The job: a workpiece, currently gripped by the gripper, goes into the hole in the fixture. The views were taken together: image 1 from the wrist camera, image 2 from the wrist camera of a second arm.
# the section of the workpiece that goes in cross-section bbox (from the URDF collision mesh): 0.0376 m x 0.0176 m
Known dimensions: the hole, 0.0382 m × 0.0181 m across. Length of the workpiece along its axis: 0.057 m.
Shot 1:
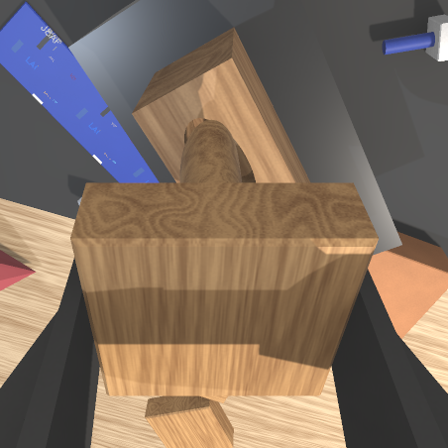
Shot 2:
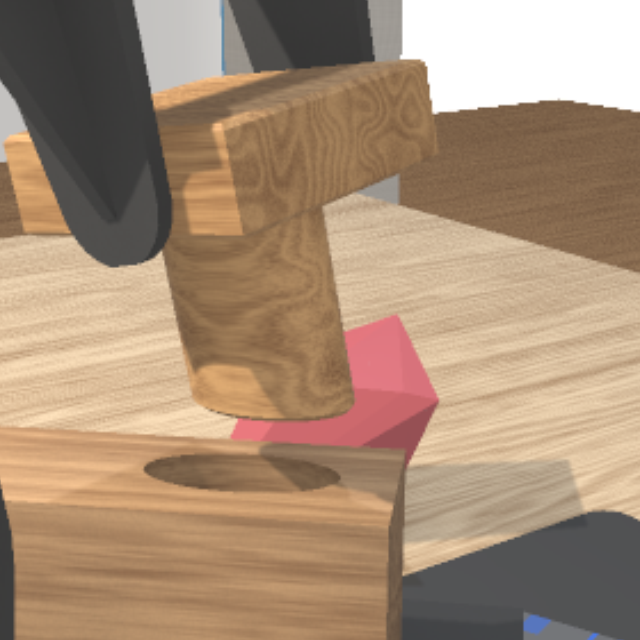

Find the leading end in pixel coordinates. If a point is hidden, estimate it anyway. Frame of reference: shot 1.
[209, 173]

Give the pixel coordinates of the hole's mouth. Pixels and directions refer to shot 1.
[221, 168]

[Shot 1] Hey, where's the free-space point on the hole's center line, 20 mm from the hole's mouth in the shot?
[219, 198]

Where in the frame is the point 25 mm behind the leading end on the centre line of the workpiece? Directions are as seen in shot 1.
[212, 229]

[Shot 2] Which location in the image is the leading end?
[272, 404]

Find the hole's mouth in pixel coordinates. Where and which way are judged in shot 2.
[241, 472]

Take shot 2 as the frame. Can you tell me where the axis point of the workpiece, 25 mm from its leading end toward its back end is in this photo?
[247, 275]

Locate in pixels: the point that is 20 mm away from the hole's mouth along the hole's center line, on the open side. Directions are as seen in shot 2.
[239, 373]

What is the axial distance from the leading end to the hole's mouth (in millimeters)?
14.1

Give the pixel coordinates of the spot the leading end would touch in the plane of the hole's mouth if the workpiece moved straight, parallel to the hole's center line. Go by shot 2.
[272, 473]

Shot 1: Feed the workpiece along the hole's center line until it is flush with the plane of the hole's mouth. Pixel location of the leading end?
[211, 153]

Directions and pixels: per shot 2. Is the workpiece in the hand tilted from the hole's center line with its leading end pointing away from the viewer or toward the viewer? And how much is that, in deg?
1° toward

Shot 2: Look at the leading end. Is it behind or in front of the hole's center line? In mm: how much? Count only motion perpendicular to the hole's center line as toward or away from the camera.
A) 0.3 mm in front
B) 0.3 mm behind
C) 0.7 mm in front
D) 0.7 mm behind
C

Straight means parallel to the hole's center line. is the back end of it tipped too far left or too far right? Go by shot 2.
left

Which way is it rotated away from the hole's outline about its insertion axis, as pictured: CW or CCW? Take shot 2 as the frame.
CW

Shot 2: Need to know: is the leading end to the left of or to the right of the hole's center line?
Right

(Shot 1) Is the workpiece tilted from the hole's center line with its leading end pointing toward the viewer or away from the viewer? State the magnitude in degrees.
8° toward

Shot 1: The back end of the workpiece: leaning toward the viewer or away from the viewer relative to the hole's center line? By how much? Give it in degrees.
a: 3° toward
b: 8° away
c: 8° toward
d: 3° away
b

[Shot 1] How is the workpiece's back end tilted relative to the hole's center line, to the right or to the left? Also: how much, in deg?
6° right
